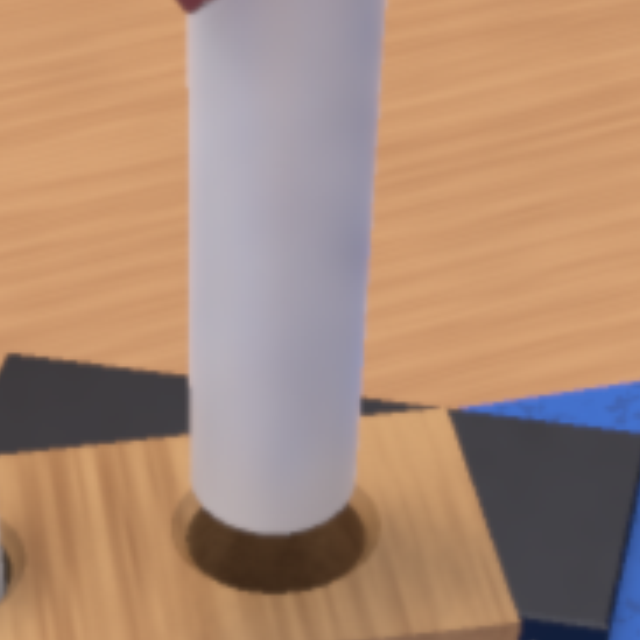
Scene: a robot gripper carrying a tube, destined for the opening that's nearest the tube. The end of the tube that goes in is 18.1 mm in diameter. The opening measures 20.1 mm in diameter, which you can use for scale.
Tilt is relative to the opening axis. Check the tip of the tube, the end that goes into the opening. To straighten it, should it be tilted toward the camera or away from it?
Toward the camera
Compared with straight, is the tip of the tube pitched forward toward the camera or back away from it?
The tip is pitched back away from the camera.
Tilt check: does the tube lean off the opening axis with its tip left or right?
left
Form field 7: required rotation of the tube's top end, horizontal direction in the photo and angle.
Left, 2°
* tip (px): (272, 480)
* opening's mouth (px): (275, 525)
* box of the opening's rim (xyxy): [185, 469, 366, 584]
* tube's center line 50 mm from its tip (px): (283, 100)
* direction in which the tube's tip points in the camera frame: [0.01, 0.63, 0.78]
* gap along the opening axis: 6.1 mm
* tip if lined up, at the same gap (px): (275, 482)
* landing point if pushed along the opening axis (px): (273, 524)
